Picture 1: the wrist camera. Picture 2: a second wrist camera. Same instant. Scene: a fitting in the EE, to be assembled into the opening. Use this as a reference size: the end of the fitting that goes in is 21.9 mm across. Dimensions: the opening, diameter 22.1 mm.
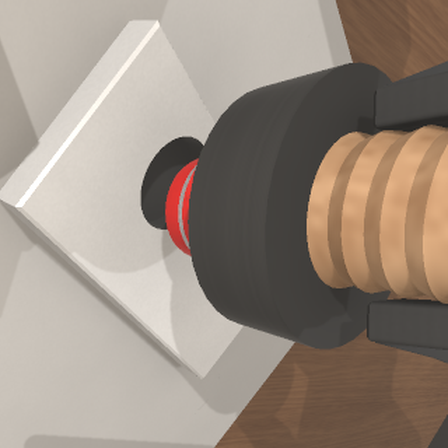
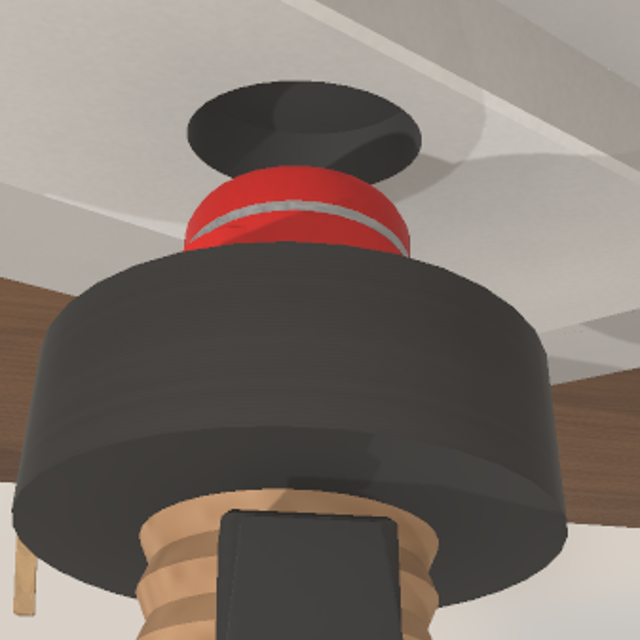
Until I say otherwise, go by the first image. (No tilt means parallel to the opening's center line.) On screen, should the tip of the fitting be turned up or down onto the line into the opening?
up

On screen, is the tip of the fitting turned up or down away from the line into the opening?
down

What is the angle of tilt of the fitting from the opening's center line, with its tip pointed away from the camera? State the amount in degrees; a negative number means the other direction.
2.8

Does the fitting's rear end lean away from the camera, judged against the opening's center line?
No

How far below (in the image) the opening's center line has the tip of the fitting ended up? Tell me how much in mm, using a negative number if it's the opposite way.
3.5

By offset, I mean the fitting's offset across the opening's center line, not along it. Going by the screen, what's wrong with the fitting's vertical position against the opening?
It's low

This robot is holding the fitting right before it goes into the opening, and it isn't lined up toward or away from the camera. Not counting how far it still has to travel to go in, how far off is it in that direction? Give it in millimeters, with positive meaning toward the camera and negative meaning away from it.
-0.6 mm

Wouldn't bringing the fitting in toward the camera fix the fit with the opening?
Yes
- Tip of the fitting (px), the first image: (197, 208)
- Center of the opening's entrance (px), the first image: (176, 184)
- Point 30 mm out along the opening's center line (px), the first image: (296, 221)
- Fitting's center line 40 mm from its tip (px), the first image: (406, 213)
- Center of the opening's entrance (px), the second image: (304, 142)
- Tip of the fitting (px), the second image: (297, 238)
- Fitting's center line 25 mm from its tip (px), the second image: (290, 477)
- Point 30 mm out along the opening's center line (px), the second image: (290, 461)
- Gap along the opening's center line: 7.7 mm
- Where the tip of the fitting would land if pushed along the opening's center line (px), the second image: (301, 159)
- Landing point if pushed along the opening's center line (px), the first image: (172, 199)

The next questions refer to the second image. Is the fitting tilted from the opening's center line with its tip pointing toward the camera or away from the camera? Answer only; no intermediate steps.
Away
